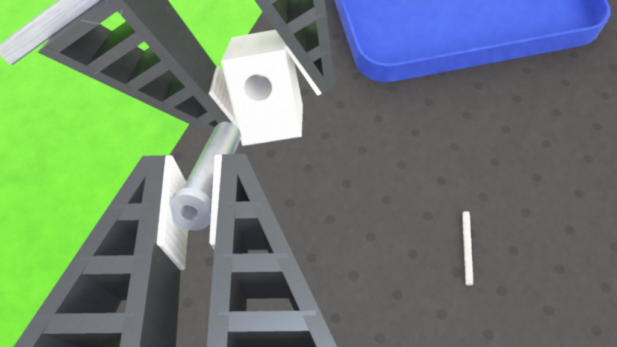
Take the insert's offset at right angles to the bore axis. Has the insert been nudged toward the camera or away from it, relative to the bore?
Away from it
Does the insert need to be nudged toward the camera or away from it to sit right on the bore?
Toward it
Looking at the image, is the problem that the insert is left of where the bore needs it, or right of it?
It's left of it.
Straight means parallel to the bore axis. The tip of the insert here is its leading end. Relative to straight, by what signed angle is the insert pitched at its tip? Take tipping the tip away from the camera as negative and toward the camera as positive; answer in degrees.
+9°
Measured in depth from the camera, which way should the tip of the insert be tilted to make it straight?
Away from the camera
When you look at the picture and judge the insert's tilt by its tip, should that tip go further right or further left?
The tip should go further left.
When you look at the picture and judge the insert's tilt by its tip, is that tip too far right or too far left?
The tip is too far right.
